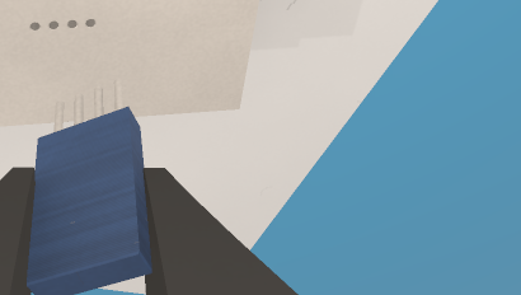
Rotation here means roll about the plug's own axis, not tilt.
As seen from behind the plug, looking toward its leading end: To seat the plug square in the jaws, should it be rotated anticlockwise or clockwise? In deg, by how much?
Clockwise, 25°
